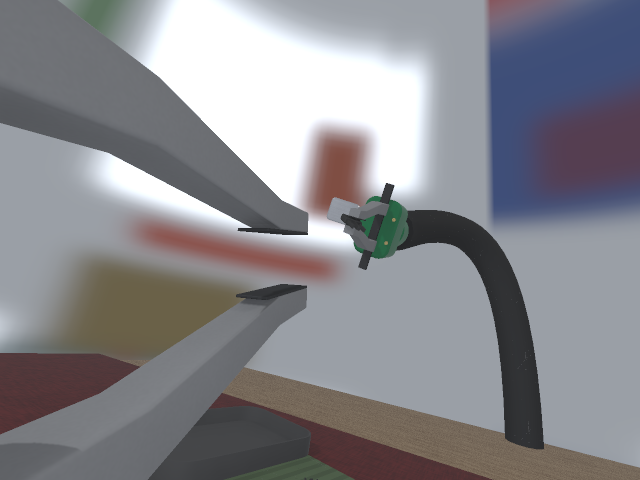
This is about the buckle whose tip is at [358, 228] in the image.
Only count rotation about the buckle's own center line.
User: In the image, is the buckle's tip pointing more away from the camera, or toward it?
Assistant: Toward
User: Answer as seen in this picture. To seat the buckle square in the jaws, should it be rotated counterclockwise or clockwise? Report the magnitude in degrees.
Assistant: Counterclockwise, 2 deg
